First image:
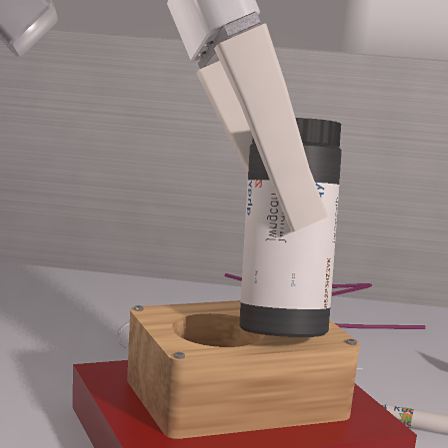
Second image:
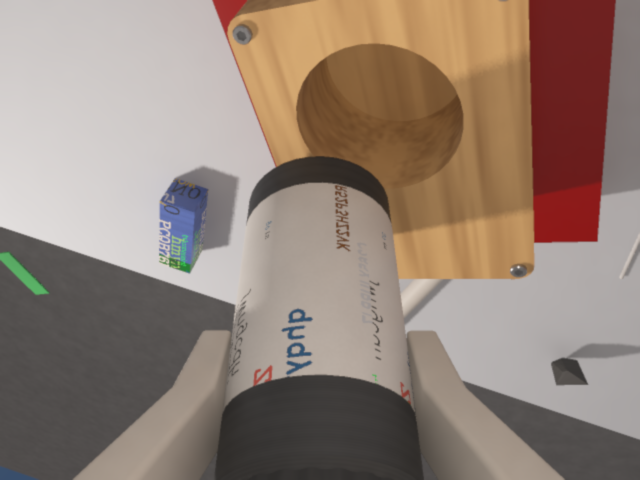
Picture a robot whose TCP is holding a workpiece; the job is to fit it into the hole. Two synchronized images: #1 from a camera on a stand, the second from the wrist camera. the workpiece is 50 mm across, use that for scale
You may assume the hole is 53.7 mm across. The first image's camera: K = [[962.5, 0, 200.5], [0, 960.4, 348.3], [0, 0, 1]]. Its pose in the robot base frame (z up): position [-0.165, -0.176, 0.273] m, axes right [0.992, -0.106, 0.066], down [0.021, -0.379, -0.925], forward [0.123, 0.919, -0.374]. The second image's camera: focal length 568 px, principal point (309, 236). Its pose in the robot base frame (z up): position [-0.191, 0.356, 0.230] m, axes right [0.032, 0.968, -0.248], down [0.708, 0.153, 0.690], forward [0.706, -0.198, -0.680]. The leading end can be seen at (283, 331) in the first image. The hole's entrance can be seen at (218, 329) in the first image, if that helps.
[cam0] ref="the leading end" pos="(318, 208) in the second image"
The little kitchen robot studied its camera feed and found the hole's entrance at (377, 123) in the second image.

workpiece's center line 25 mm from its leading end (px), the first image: (286, 287)
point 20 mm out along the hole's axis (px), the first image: (221, 296)
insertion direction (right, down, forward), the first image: [-0.07, 0.93, 0.37]
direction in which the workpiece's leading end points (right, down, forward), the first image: [-0.05, 0.99, 0.14]
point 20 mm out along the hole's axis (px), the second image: (365, 160)
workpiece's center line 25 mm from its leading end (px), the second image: (318, 259)
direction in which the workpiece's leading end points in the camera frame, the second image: [0.01, -0.72, 0.70]
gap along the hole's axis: 6.8 mm
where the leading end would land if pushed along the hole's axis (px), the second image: (323, 196)
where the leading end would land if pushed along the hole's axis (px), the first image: (282, 342)
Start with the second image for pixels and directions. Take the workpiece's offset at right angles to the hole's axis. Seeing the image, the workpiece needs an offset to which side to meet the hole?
The right
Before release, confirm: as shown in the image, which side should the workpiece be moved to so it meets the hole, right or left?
Right
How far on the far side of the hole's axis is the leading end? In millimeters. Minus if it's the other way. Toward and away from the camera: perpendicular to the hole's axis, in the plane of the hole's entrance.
37.4
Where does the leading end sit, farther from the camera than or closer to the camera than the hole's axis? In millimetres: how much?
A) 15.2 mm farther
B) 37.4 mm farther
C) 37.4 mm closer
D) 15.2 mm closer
B
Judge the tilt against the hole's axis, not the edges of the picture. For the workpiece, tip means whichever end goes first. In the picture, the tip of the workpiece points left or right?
left
